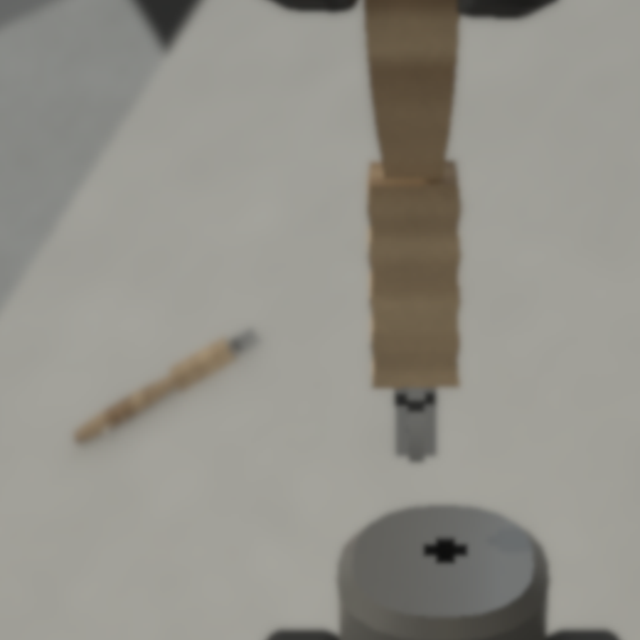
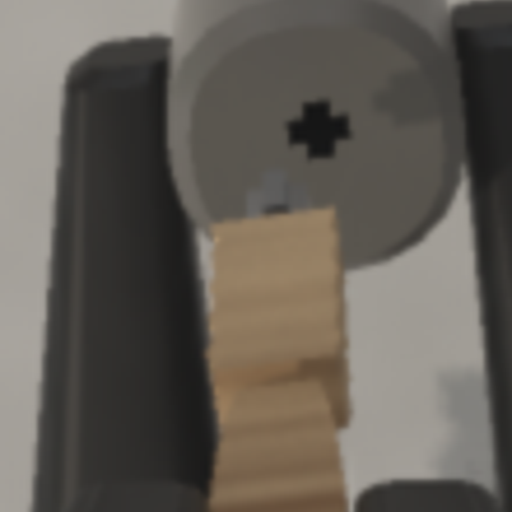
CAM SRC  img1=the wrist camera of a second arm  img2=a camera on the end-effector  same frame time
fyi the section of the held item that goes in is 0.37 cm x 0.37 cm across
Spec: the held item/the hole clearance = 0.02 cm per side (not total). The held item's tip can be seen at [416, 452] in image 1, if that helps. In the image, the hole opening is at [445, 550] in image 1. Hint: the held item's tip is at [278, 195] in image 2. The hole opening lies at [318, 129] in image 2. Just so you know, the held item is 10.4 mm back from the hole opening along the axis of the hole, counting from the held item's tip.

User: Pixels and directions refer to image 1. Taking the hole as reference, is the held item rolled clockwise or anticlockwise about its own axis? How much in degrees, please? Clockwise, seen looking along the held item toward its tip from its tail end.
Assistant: 2 deg anticlockwise
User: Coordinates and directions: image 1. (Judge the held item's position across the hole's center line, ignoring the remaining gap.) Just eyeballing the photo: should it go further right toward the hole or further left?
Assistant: It should go further right.
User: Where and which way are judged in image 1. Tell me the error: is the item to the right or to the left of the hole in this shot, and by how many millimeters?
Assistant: To the left, 3 millimeters
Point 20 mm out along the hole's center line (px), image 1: [446, 360]
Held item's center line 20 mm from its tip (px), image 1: [414, 244]
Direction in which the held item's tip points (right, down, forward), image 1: [0.00, 0.78, 0.62]
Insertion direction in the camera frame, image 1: [0.00, 0.78, 0.62]
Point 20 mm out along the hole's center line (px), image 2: [323, 269]
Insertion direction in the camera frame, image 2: [0.00, -0.52, 0.85]
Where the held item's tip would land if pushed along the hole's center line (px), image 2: [277, 126]
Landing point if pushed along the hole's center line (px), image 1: [417, 546]
